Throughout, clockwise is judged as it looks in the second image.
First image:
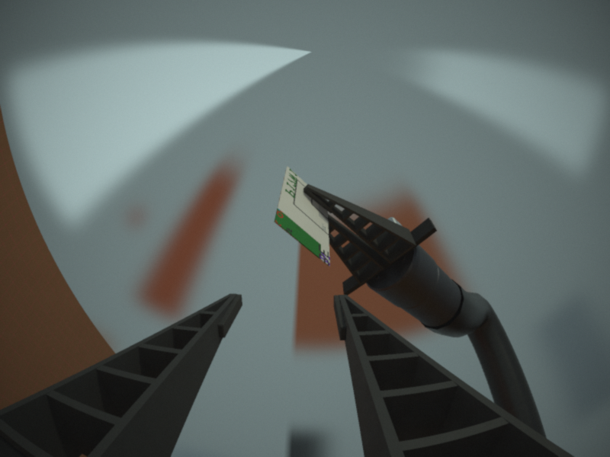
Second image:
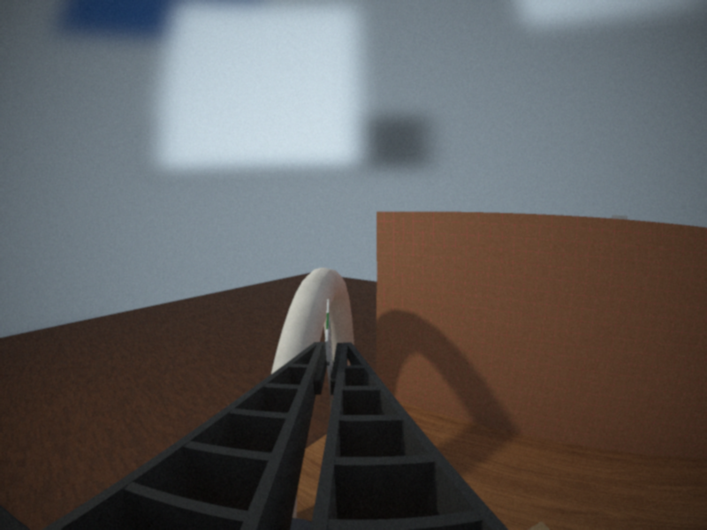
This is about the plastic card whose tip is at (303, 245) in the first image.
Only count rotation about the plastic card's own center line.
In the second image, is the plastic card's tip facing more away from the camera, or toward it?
Away
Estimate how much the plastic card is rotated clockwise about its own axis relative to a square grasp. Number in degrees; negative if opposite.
-4.7
